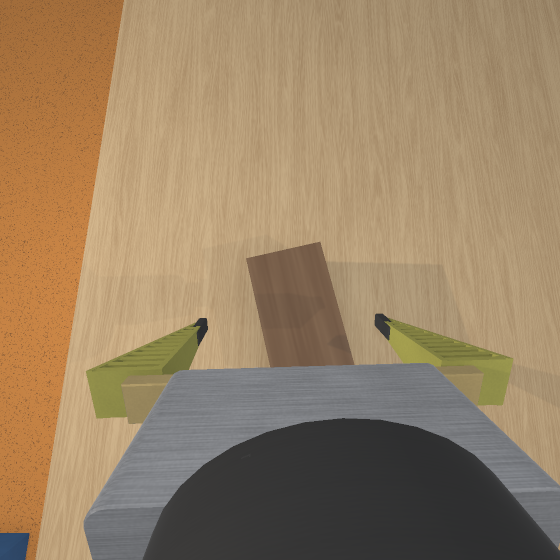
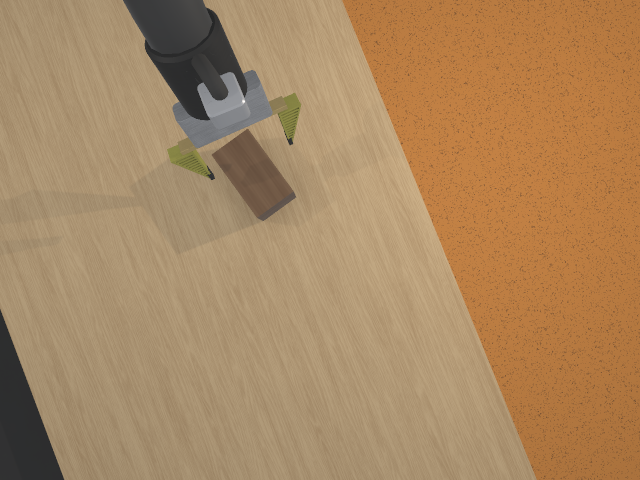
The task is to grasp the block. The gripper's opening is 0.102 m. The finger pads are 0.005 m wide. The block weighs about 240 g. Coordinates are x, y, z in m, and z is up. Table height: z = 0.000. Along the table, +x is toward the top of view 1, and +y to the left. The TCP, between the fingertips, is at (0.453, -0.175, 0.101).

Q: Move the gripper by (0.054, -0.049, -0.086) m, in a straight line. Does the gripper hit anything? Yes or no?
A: Yes

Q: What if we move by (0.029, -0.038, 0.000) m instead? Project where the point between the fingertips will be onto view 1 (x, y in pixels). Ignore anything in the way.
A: (351, 275)

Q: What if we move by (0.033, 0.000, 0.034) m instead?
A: (295, 253)

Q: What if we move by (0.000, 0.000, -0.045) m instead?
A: (288, 323)

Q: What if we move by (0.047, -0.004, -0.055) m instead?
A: (292, 267)
